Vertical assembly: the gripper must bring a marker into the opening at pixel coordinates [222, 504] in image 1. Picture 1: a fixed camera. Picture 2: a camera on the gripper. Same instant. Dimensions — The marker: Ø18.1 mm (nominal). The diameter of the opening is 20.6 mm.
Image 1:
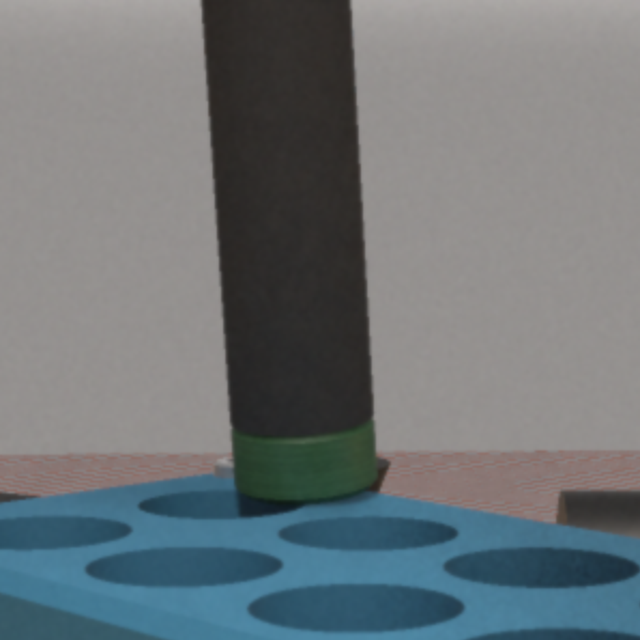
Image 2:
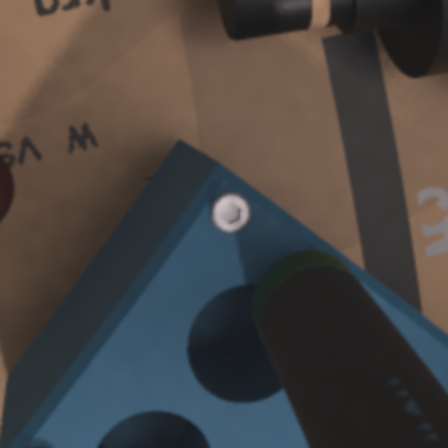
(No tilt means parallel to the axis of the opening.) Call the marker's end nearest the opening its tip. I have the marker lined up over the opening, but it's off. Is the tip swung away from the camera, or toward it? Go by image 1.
Away from the camera.

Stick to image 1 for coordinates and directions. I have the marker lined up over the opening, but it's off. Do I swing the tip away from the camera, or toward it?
Toward the camera.

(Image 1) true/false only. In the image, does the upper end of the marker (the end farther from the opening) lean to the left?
true

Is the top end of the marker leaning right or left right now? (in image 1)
Left

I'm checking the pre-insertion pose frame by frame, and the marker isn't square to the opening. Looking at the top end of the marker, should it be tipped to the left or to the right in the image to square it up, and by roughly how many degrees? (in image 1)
To the right, about 3°

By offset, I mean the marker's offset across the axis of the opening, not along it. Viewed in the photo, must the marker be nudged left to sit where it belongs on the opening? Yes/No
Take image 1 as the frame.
Yes

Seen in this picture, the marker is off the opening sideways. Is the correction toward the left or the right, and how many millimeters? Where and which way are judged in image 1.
Toward the left, 10.5 mm

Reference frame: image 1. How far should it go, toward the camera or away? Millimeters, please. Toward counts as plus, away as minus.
+5.1 mm

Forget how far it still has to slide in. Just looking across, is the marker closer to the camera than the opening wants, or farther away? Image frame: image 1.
farther away
